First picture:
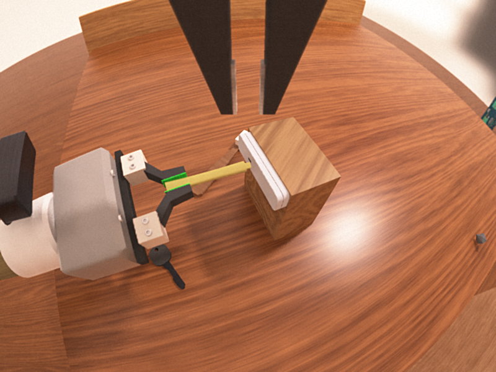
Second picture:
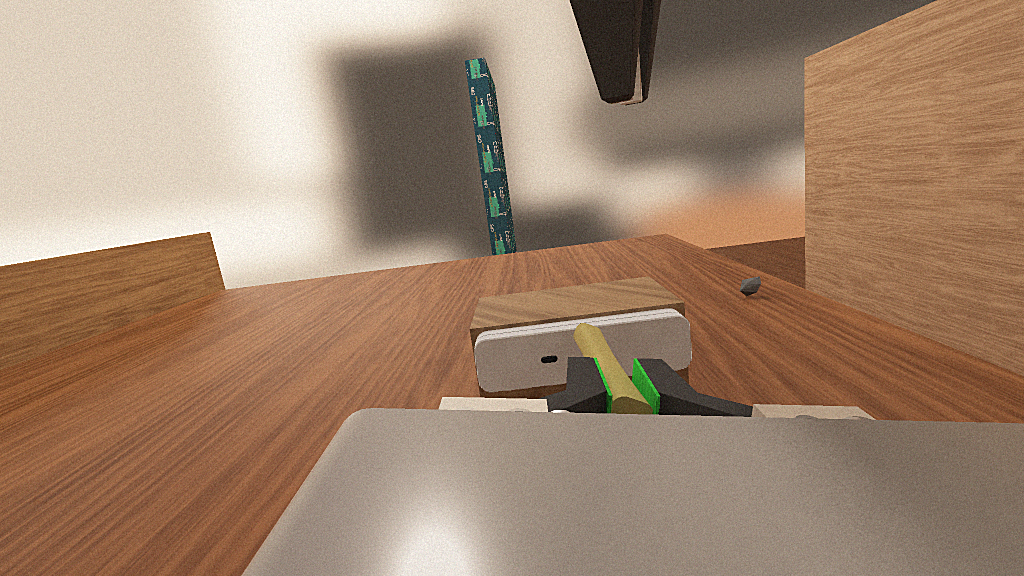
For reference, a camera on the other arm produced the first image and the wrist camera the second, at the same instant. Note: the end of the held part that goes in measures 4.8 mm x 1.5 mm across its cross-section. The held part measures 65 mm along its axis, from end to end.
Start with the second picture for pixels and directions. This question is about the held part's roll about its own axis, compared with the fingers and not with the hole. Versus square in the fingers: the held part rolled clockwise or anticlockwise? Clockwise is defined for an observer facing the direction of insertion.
clockwise
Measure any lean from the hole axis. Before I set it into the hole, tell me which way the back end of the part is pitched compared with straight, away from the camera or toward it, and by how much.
Toward the camera by 3°
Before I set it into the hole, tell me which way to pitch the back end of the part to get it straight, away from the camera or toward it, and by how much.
Away from the camera by 3°
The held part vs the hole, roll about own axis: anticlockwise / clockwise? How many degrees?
27° clockwise
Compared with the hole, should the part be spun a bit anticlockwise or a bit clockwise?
anticlockwise
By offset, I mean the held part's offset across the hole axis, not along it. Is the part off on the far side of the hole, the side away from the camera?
No
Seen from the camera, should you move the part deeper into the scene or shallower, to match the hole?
Deeper
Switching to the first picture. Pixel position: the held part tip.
(250, 164)
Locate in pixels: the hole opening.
(249, 160)
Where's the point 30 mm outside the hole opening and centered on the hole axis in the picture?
(215, 170)
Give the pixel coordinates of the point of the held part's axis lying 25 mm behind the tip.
(219, 173)
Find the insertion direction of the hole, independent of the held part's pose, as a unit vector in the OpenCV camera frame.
[0.91, -0.31, 0.27]
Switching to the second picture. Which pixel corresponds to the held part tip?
(585, 330)
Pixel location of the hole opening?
(549, 359)
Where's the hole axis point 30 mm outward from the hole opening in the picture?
(556, 398)
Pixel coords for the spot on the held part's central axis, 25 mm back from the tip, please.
(597, 353)
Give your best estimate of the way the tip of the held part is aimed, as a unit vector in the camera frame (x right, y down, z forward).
[0.02, -0.16, 0.99]
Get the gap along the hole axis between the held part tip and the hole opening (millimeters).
5.6
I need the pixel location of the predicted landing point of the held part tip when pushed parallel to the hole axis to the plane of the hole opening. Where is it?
(583, 325)
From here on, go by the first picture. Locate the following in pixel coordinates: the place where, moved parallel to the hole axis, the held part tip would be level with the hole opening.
(257, 162)
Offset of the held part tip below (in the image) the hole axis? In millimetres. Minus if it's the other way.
3.8
